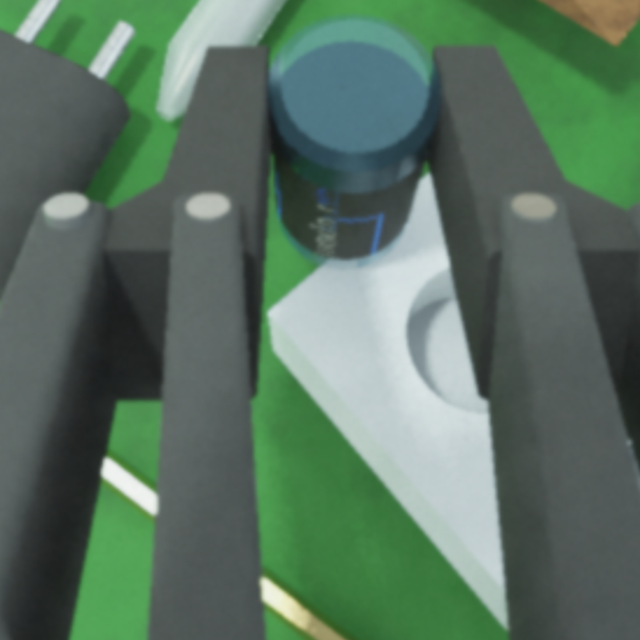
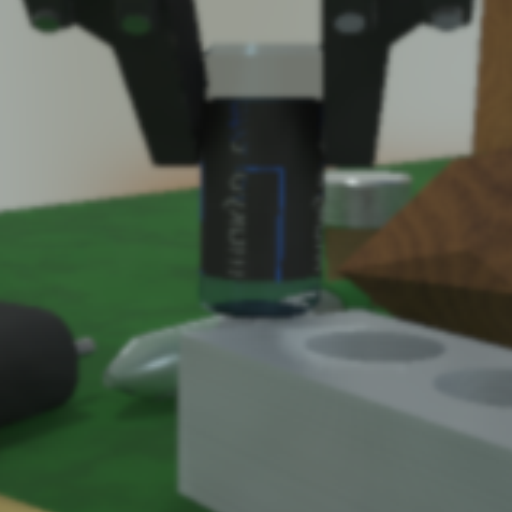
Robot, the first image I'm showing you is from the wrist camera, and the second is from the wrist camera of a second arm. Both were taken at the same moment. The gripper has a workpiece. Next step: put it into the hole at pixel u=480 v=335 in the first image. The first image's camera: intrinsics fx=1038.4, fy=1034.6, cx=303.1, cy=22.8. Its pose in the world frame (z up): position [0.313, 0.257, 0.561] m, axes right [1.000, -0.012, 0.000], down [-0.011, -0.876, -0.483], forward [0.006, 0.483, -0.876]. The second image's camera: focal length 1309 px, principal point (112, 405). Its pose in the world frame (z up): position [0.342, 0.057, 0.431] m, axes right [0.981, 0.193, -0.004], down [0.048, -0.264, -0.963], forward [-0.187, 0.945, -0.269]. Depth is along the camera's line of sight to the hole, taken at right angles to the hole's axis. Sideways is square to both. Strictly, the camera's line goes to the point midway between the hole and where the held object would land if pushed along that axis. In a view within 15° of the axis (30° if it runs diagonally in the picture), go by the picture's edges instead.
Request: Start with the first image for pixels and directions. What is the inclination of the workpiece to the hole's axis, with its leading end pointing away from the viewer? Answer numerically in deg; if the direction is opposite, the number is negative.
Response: 0
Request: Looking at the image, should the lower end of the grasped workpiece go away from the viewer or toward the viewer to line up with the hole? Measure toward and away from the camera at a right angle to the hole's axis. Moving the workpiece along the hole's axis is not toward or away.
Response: Toward
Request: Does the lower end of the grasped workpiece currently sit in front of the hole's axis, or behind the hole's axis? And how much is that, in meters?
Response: Behind, 0.0133 m
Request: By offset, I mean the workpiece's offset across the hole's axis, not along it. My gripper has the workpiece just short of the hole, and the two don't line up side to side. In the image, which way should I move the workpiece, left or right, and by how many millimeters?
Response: Right, 29.9 mm
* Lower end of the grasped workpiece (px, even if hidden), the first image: (342, 206)
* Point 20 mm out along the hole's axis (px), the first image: (499, 307)
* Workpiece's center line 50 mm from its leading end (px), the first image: (354, 90)
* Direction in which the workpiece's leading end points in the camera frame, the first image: [0.00, 0.48, 0.88]
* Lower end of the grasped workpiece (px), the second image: (258, 309)
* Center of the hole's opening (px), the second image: (374, 345)
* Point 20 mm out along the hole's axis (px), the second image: (379, 236)
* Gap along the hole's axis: 0.0013 m
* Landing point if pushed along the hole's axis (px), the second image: (258, 316)
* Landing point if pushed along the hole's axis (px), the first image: (342, 208)
